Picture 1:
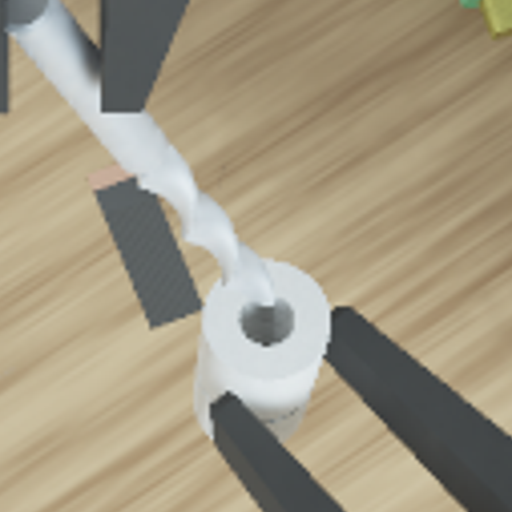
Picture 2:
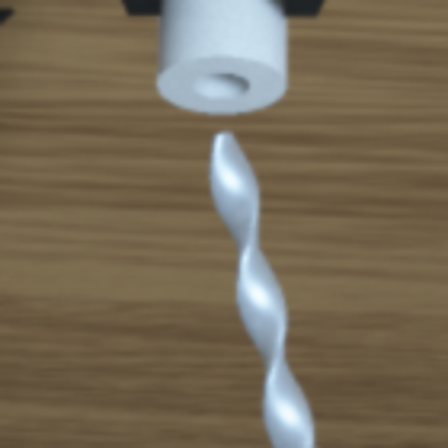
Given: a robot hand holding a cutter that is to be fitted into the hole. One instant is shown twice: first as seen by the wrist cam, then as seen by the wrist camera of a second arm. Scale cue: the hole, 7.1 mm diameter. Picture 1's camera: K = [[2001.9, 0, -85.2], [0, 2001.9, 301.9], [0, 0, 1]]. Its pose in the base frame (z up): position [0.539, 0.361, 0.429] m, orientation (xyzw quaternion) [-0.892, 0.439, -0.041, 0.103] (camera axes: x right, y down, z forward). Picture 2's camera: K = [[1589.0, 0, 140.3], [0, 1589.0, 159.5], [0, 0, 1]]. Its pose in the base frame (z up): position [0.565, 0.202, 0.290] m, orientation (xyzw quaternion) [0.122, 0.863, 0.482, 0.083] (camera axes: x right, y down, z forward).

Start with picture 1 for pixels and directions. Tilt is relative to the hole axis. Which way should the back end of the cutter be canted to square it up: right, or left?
It should be canted right.

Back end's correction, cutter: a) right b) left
a

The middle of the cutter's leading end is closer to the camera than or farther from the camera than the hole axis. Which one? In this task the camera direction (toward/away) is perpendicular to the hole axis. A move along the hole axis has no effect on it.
Farther

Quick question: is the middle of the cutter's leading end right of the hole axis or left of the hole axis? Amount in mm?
1.9 mm left

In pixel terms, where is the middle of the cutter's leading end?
(257, 291)

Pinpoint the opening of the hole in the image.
(266, 319)

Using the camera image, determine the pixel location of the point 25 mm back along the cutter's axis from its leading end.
(190, 209)

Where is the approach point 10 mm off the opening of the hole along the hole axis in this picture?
(272, 293)

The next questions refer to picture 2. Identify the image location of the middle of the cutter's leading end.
(222, 136)

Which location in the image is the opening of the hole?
(221, 85)

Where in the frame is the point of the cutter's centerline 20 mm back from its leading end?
(258, 292)

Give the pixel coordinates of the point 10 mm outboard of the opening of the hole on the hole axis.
(221, 158)

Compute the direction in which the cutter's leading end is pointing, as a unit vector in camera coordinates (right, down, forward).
[-0.22, -0.97, 0.12]

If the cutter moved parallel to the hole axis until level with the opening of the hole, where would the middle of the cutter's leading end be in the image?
(223, 94)

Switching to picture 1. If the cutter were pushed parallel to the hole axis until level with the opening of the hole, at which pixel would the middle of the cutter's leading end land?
(253, 307)

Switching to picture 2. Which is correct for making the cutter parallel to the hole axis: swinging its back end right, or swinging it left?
Left

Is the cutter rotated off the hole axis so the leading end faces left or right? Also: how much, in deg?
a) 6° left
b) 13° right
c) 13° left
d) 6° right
c
